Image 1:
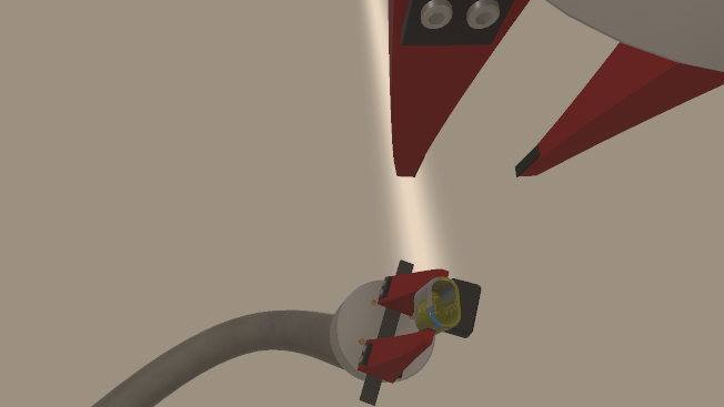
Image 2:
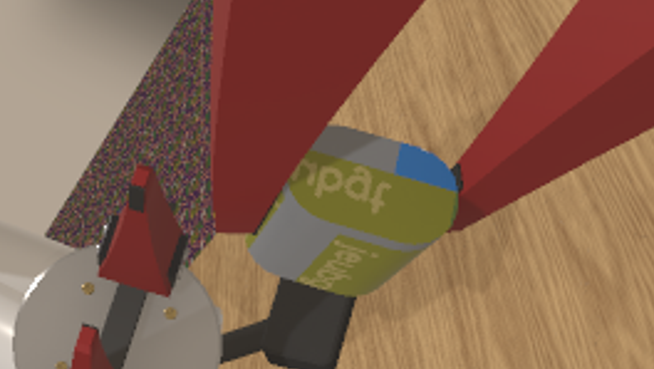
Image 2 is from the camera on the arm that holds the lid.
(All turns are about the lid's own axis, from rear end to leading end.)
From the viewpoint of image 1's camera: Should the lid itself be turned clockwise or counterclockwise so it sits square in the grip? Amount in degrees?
Clockwise, 17°
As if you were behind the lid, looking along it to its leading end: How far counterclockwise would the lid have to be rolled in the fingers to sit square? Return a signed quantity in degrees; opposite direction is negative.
17
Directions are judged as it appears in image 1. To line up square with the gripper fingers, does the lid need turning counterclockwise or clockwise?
Clockwise
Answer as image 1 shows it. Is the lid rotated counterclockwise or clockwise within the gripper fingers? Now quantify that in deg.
Counterclockwise, 17°
